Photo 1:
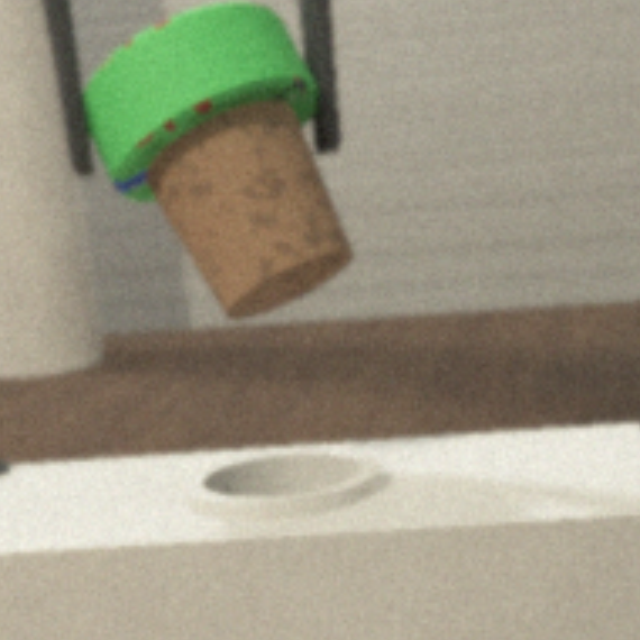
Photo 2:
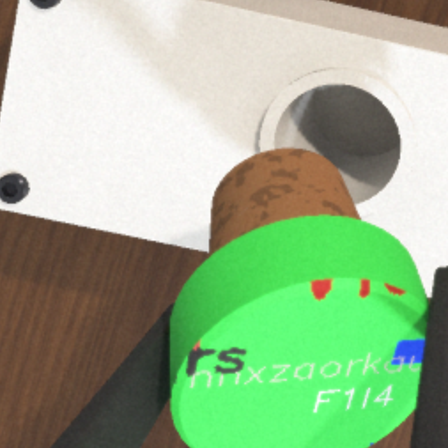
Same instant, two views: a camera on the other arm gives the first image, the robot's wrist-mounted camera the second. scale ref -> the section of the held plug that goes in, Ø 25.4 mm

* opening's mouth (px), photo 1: [282, 474]
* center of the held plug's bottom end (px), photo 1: [290, 285]
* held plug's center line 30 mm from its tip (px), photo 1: [206, 119]
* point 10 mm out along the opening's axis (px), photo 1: [276, 413]
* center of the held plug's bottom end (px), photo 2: [279, 201]
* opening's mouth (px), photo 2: [337, 146]
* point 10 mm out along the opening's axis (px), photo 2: [328, 159]
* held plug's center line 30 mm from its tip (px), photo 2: [304, 333]
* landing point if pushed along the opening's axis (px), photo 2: [315, 154]
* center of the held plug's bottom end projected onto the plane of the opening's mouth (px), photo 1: [309, 467]

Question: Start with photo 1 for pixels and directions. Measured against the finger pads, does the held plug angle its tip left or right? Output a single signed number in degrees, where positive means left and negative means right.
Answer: -16

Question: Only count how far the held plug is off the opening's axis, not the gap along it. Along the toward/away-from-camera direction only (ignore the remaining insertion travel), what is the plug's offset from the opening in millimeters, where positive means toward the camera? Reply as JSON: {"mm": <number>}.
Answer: {"mm": -2.2}

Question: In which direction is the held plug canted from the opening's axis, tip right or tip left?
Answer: right

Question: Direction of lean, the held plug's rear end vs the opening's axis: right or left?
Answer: left

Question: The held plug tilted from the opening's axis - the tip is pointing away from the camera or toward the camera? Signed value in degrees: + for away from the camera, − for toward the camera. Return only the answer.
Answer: -20

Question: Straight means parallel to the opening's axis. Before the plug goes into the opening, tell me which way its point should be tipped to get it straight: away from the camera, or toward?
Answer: Away

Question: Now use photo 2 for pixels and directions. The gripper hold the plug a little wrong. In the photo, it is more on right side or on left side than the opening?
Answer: Left side

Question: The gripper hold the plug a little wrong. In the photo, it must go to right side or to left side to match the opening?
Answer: Right side
